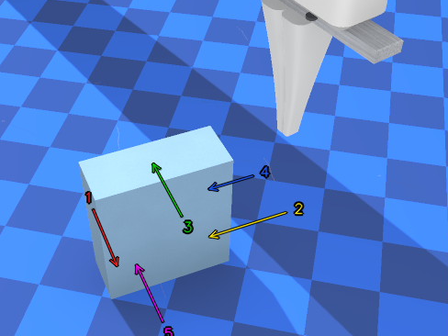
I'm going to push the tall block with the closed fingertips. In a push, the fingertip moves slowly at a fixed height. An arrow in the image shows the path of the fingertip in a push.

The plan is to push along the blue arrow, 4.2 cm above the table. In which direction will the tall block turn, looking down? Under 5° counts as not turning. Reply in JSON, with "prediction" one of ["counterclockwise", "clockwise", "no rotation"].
{"prediction": "no rotation"}
